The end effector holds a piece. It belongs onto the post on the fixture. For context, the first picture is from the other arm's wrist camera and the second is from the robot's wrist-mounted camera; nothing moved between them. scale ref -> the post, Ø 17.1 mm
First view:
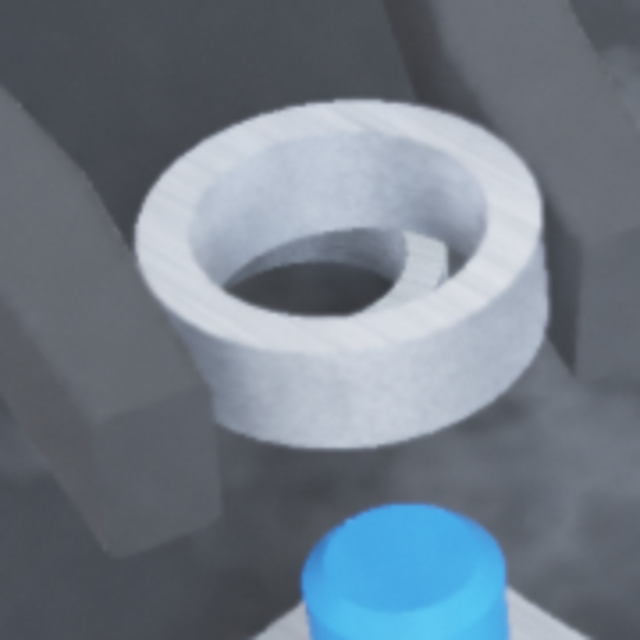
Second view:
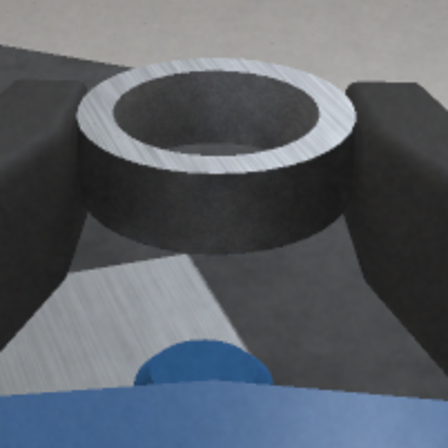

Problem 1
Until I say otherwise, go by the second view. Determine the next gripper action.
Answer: It's lined up and straight, so guide it straight on.
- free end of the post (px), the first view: (401, 557)
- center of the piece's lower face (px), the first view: (351, 319)
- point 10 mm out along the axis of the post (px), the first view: (390, 469)
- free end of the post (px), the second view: (203, 369)
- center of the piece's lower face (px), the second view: (215, 187)
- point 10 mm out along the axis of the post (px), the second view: (203, 299)
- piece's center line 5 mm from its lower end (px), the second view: (216, 147)
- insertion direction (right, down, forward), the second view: [0.00, 0.92, 0.40]
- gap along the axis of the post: 26 mm
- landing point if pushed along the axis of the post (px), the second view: (214, 375)
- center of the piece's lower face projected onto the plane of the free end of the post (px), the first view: (381, 555)
